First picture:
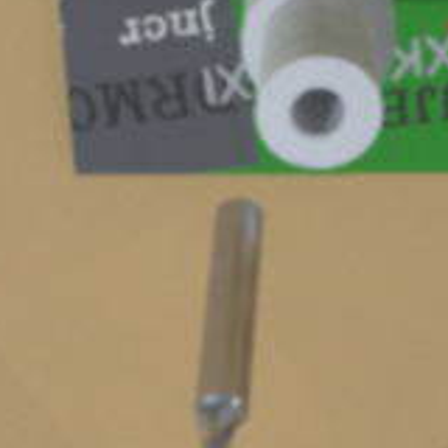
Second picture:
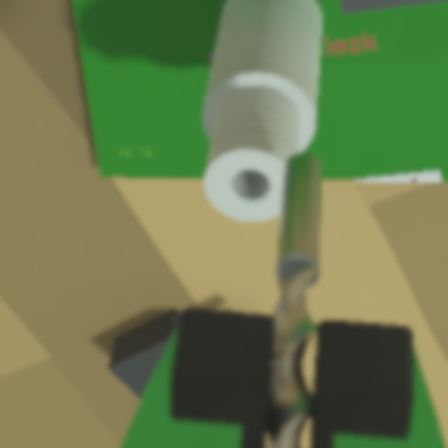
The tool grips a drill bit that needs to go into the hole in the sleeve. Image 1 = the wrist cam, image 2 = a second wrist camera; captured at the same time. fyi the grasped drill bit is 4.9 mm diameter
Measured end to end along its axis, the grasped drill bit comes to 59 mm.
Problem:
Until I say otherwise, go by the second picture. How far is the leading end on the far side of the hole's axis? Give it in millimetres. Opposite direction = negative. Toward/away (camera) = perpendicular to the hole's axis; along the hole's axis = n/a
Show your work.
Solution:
The second picture: leading end at (303, 167), hole at (249, 186)
The first picture: leading end at (239, 212), hole at (318, 113)
Let g be the gap along the axis, d the offset away from the second picture's camera, and s the offset to the right in the second picture
s ≈ 6.7 mm
In the second picture it looks -3.3 mm out along the axis: 0.62 g + 0.78 d - 0.03 s = -3.3
In the first picture it looks 9.5 mm out along the axis: 0.47 g - 0.87 d - 0.13 s = 9.5
Solving: g = 6.0 mm, d = -8.7 mm
=> -8.7
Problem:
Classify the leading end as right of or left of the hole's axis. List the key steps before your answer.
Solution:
Leading end at (303, 167), hole at (249, 186)
Gap along the axis ≈ 6.0 mm
Pushed straight in, it lands at (305, 140)
Its miss has a component of 50.2 px right
Scale that way ≈ 7.47 px/mm
Offset = 50.2 / 7.47 = 6.7 mm
=> Right
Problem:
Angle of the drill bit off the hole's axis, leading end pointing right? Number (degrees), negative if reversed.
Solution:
0
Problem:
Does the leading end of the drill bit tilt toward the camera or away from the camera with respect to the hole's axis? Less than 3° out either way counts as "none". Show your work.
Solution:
If it were straight, the drill bit would be seen about 37° from end-on
It's seen about 26° from end-on
Its tail end leans 37 - 26 = 11° toward the camera, so its leading end points away from the camera
=> Away
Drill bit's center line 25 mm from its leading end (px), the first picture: (222, 404)
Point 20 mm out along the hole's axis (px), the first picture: (320, 222)
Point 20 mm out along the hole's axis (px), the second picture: (236, 286)
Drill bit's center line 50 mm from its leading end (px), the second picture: (290, 409)
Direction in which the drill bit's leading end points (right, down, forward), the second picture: [0.07, -0.46, 0.89]
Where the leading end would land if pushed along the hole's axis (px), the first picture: (241, 182)
